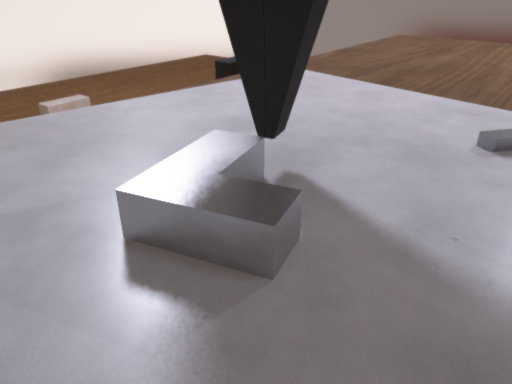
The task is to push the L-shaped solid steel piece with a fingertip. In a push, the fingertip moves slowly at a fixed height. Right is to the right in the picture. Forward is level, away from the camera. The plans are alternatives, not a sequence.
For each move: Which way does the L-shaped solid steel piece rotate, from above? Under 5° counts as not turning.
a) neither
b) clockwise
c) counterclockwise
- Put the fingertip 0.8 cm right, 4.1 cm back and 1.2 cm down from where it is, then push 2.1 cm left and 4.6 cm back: b
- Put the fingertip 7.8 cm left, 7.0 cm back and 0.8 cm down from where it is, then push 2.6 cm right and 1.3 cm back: c
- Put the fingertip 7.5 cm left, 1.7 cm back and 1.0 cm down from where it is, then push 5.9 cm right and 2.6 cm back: b
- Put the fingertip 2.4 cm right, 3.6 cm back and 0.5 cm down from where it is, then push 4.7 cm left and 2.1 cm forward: c
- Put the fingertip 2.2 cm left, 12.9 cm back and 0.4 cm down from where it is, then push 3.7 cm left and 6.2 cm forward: b
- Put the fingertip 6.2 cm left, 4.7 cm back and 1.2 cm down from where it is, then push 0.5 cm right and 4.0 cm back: c
